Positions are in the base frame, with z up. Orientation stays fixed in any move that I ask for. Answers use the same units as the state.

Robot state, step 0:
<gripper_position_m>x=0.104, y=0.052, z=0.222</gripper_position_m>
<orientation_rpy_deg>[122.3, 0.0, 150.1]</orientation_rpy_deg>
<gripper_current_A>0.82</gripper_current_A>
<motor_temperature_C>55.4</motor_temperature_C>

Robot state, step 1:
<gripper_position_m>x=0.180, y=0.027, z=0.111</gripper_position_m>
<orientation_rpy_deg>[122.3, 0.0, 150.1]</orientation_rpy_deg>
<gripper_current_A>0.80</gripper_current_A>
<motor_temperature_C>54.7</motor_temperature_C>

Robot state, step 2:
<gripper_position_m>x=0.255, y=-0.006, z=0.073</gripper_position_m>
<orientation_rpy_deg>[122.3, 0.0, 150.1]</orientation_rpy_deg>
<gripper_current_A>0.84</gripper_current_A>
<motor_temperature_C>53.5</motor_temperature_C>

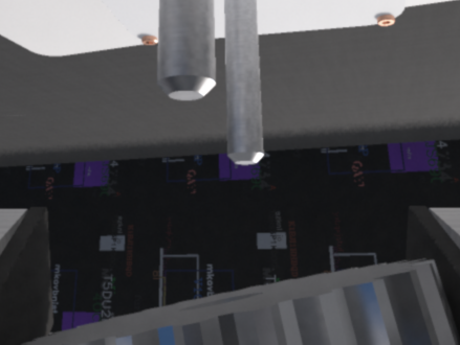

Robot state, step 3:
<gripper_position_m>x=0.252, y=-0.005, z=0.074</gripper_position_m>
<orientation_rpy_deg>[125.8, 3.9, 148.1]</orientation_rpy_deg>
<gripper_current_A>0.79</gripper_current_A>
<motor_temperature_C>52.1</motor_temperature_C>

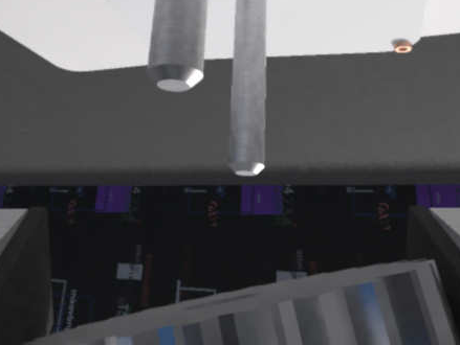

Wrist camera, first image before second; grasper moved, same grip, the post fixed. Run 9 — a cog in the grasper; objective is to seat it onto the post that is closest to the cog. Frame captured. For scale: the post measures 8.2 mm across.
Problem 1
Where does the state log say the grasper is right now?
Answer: x=0.252, y=-0.005, z=0.074

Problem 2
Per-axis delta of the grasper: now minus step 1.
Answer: x=0.072, y=-0.032, z=-0.037

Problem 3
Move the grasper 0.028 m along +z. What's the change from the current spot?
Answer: x=0.000, y=0.000, z=0.028

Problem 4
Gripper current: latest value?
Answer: 0.79 A
